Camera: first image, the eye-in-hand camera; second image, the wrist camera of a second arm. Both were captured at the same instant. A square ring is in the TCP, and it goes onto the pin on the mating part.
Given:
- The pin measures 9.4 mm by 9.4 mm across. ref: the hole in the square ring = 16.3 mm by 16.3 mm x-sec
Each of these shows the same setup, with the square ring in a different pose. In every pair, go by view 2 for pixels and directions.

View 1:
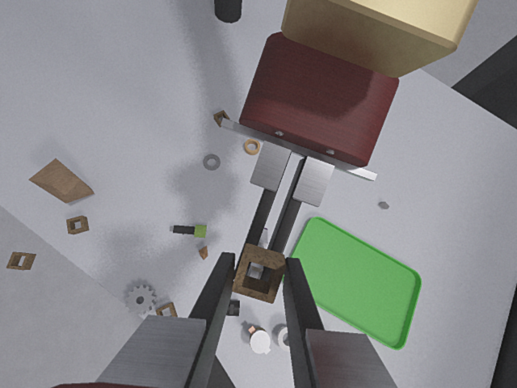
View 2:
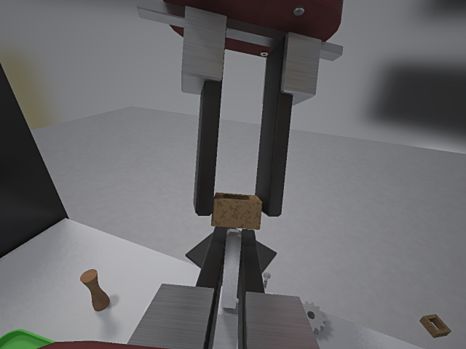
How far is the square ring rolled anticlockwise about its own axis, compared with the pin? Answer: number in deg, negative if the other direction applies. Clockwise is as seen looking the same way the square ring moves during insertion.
3

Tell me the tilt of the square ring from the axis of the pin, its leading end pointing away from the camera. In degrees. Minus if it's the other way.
-1

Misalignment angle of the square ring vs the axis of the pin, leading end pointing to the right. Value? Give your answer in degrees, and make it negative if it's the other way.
0

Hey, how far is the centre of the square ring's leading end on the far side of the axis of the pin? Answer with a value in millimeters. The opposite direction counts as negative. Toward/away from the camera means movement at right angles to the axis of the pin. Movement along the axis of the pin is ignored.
-10.3

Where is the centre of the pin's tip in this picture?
[234, 230]

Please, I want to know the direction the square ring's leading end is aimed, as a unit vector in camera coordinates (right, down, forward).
[-0.08, 1.00, 0.05]

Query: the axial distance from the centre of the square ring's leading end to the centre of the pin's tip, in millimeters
9.0

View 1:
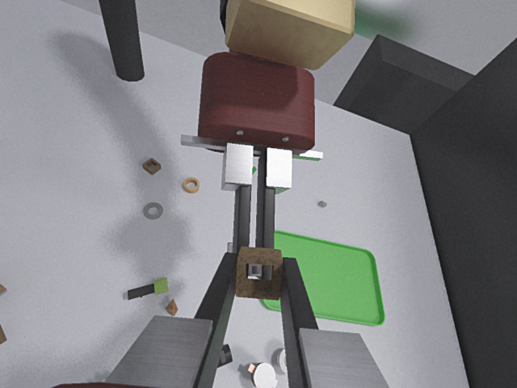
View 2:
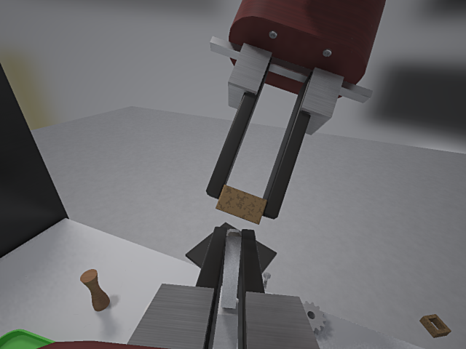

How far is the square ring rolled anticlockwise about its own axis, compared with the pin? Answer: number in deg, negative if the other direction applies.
0

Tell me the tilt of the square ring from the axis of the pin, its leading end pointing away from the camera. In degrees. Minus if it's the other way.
-14

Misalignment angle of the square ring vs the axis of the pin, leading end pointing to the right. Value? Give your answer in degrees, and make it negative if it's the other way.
-15

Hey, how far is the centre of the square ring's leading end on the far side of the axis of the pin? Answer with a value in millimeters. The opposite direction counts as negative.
-4.0

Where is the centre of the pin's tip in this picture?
[234, 230]

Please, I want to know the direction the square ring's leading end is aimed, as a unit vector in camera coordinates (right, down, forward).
[-0.35, 0.93, -0.16]

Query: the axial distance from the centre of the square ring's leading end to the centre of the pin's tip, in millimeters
10.7

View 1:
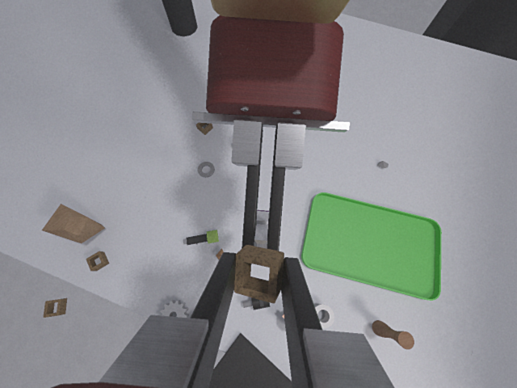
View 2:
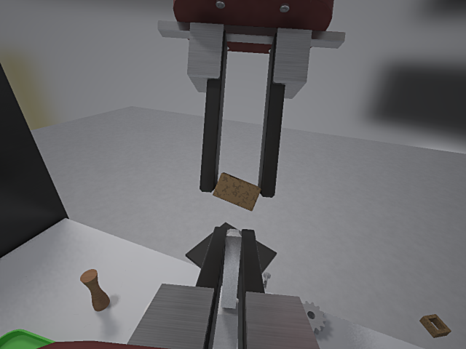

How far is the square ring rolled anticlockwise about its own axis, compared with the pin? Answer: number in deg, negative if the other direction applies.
0

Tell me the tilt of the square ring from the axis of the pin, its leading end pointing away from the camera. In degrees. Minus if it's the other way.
-2

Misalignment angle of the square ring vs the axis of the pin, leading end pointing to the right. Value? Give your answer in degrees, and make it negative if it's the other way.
-18

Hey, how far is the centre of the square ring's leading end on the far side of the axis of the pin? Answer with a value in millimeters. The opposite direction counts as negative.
6.5

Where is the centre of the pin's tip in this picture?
[234, 230]

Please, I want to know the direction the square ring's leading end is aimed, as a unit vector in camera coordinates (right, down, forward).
[-0.38, 0.92, 0.03]

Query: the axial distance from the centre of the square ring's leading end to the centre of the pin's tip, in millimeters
18.2
